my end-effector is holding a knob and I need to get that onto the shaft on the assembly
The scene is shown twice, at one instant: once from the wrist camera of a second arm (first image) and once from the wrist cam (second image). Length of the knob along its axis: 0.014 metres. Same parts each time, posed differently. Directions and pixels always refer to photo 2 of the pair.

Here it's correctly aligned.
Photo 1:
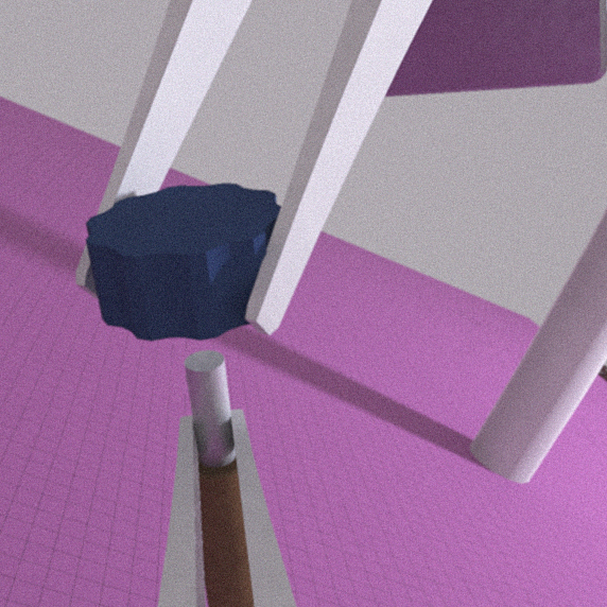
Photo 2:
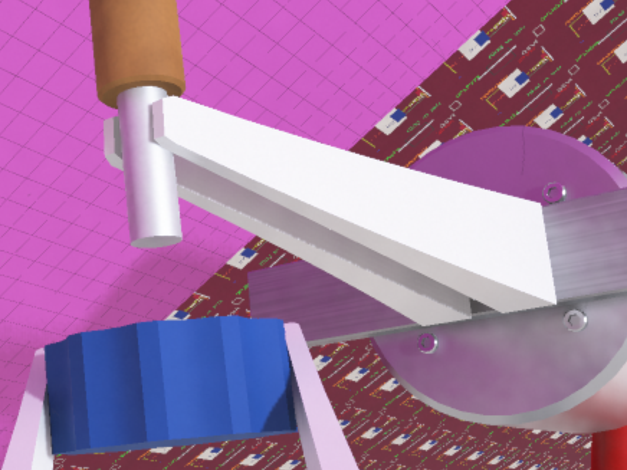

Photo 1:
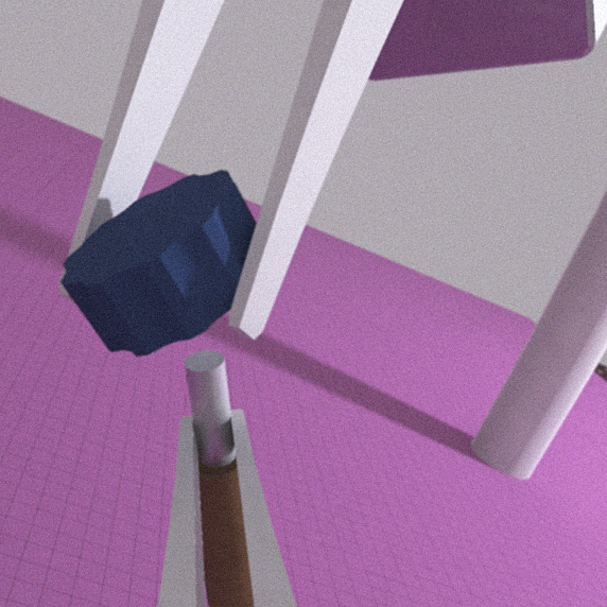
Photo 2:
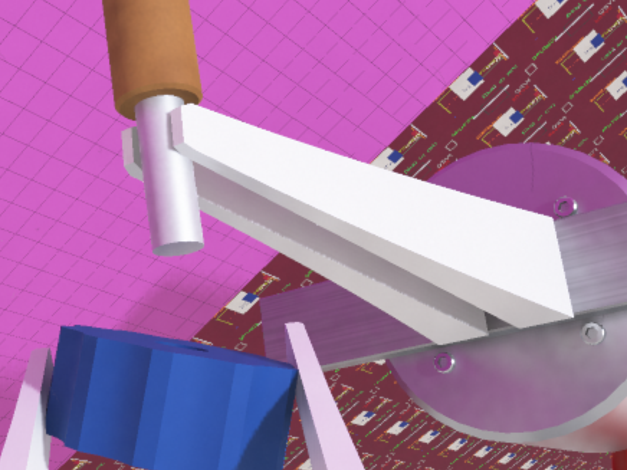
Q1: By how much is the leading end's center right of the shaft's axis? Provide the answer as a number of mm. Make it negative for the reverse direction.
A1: -1
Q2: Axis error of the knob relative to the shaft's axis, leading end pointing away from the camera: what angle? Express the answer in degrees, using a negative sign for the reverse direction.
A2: -13
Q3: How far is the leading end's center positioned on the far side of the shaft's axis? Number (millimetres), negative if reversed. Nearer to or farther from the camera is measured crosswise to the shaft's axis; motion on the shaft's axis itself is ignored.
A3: 0
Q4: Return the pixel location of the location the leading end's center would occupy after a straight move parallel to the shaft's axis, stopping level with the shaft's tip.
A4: (168, 251)
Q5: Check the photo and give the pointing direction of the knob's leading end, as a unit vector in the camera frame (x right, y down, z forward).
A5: [0.17, -0.98, 0.04]
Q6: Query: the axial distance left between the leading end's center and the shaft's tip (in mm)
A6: 13

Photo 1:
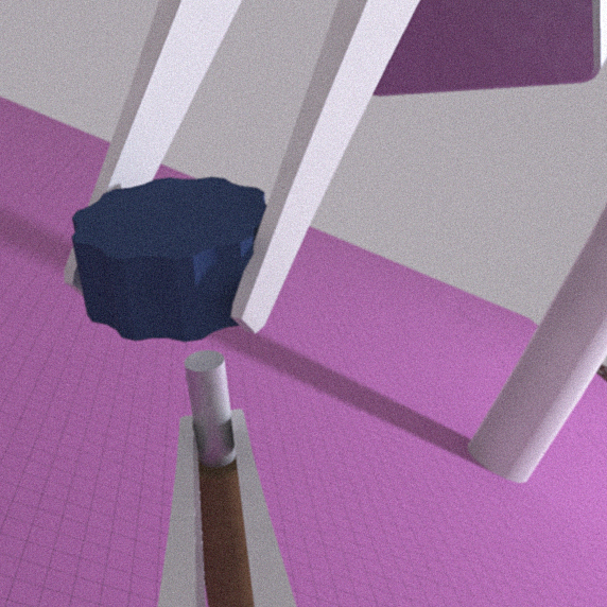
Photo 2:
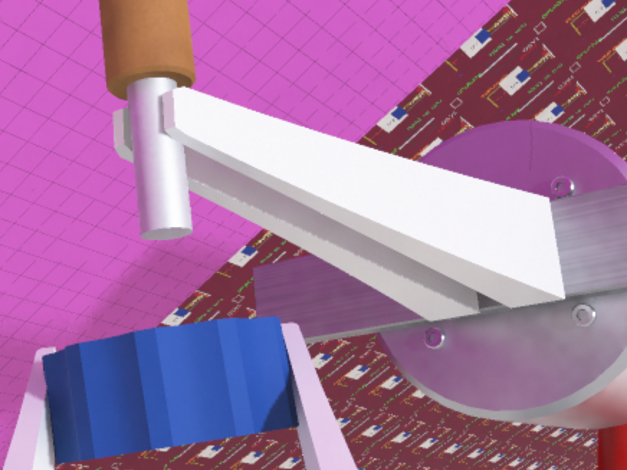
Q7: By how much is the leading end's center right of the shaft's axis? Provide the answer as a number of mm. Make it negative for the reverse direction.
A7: -2
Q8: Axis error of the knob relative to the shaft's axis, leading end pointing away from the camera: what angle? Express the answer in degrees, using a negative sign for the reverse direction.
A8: -2
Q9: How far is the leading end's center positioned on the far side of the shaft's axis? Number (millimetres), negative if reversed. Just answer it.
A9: 1
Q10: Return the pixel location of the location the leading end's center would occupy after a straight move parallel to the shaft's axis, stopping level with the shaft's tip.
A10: (152, 237)
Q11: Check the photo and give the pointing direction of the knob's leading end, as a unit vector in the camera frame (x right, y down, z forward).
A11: [-0.15, -0.97, 0.20]
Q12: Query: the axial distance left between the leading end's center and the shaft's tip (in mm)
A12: 14

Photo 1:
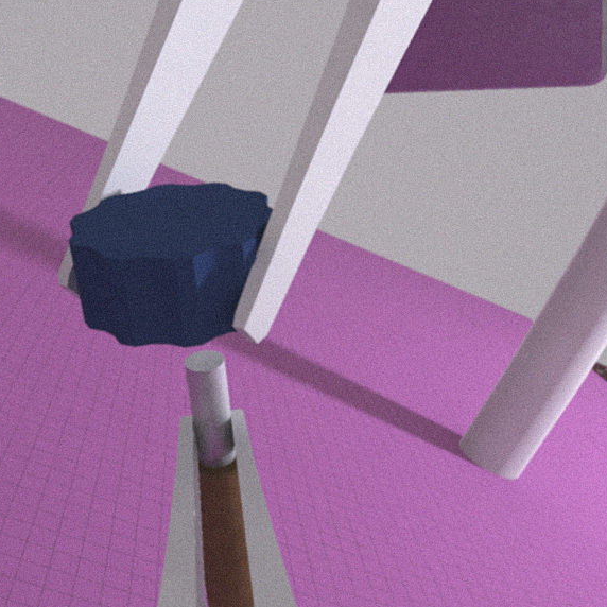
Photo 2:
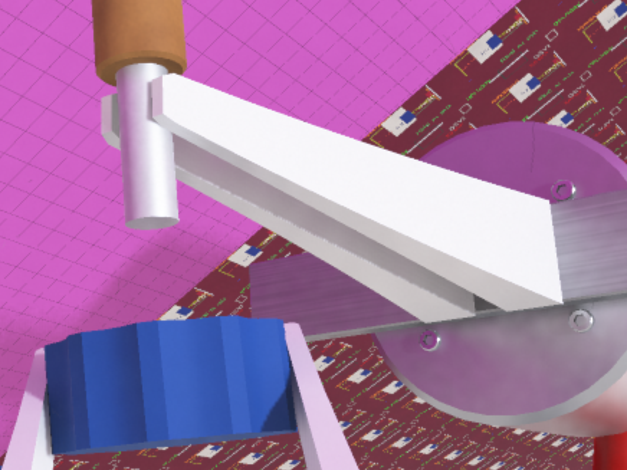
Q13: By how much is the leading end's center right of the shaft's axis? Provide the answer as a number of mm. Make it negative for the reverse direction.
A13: 1
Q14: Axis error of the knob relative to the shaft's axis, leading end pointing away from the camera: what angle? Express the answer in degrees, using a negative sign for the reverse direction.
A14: 0
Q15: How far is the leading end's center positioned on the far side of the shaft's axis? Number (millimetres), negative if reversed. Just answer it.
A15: 4
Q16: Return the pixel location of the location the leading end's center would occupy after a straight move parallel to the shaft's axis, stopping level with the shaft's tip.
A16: (158, 230)
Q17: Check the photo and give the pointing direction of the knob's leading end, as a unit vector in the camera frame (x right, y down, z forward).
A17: [-0.09, -0.97, 0.23]
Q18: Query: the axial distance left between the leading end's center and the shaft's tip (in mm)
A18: 15

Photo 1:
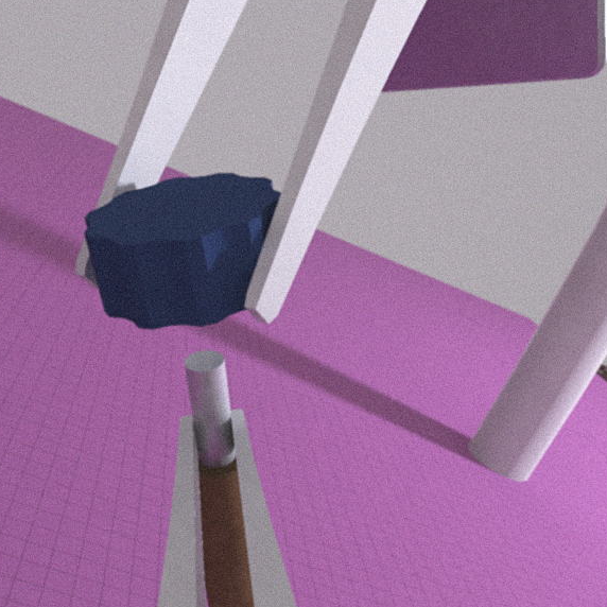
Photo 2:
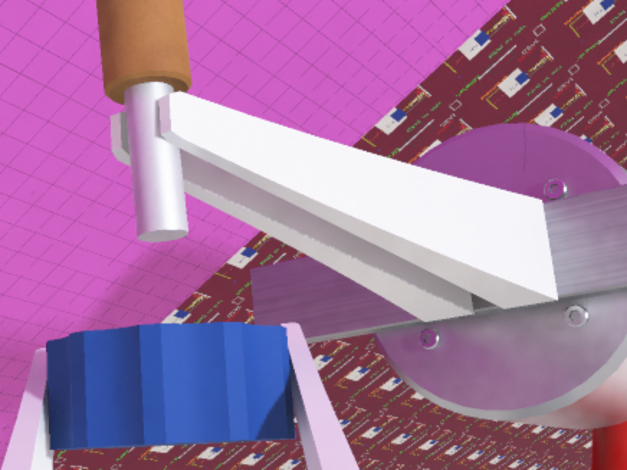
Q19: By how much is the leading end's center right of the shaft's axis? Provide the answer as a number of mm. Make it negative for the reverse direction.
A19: -1
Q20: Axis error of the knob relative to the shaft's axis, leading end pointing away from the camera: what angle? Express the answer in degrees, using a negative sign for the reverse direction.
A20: -1
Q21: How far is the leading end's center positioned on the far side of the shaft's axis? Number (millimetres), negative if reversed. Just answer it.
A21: -1
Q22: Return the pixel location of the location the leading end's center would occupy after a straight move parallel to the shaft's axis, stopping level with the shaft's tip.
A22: (157, 233)
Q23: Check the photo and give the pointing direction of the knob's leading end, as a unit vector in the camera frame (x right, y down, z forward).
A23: [-0.05, -0.98, 0.21]
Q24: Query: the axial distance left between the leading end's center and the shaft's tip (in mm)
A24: 14

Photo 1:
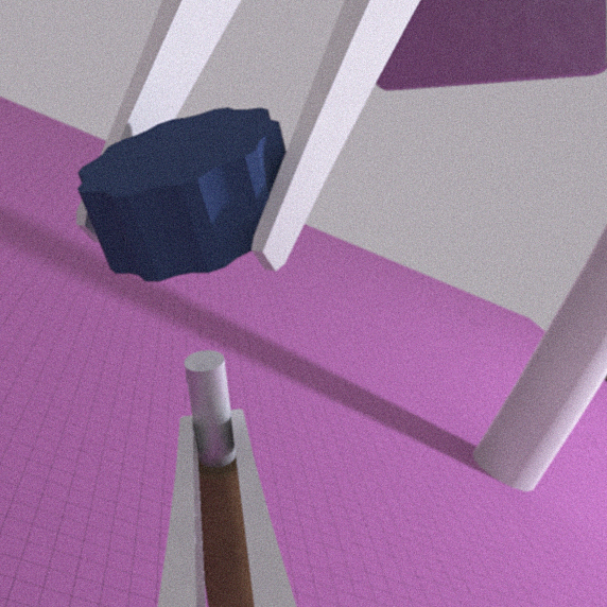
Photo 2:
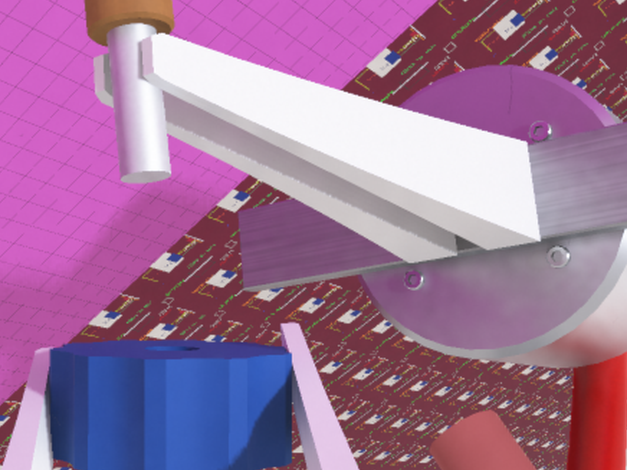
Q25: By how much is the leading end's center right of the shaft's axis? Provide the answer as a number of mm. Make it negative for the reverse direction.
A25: 1
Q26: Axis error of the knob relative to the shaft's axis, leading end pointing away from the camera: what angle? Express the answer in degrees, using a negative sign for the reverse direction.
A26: -8
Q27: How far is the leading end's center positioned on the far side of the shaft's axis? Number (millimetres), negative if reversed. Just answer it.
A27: -2
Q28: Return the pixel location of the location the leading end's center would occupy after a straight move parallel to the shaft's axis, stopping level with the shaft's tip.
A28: (154, 172)
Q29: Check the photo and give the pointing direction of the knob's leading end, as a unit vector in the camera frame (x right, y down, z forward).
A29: [0.01, -1.00, 0.03]
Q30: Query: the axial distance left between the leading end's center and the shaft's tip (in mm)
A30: 24
